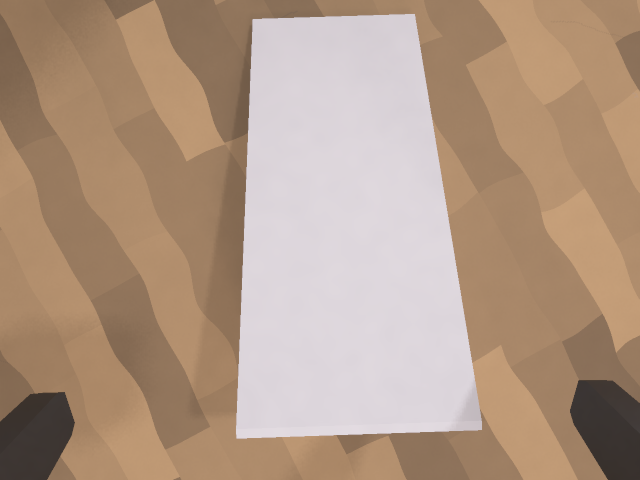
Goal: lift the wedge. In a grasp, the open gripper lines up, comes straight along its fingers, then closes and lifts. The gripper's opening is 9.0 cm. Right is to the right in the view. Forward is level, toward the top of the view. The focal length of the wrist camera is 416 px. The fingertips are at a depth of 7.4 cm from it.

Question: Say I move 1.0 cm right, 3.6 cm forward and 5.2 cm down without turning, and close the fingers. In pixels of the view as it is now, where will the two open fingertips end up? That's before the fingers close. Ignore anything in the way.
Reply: (207, 226) and (501, 220)

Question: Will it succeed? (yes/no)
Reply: yes
